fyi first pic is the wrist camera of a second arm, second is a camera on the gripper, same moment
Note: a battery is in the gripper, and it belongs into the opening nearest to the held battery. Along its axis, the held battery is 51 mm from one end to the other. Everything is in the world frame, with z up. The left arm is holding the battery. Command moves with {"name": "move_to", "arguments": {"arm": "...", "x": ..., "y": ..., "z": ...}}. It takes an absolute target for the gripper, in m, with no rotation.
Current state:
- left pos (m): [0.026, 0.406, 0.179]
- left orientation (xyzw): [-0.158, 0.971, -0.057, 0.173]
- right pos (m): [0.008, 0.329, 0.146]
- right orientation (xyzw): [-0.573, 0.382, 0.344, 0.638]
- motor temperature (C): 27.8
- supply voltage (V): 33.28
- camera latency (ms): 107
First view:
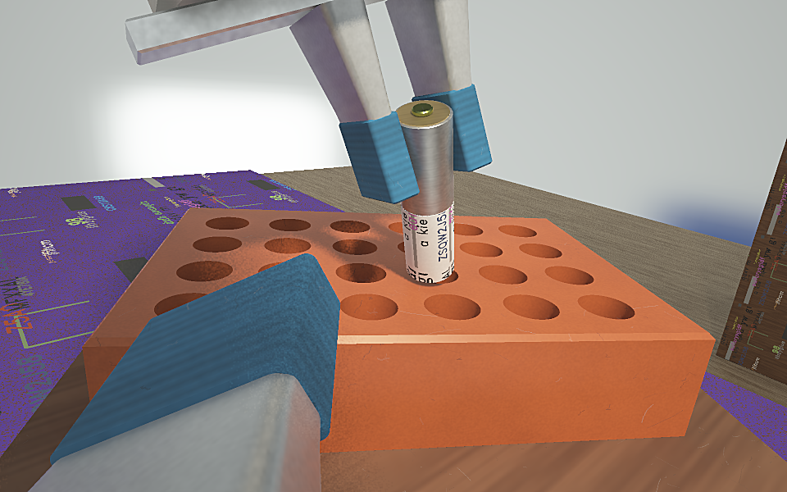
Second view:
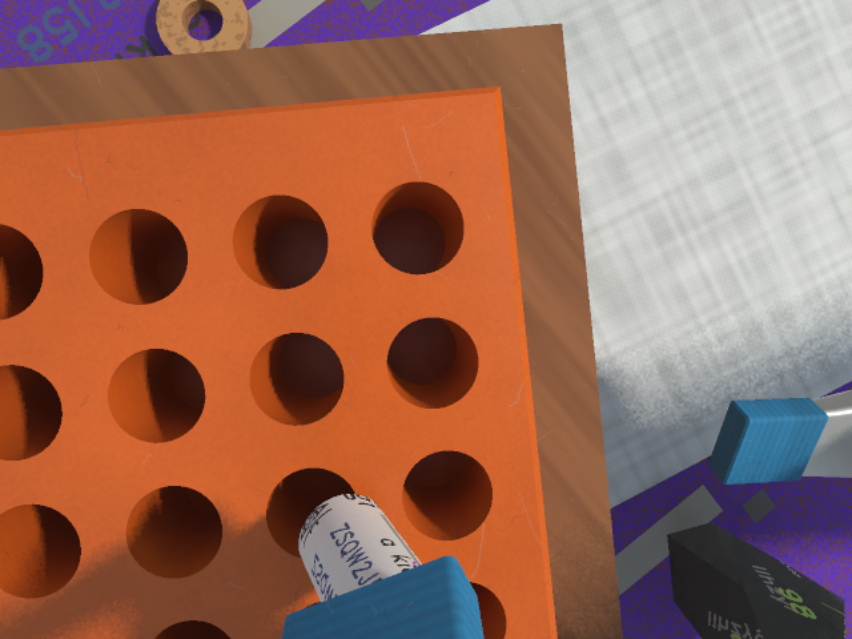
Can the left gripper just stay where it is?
{"name": "move_to", "arguments": {"arm": "left", "x": 0.026, "y": 0.406, "z": 0.179}}
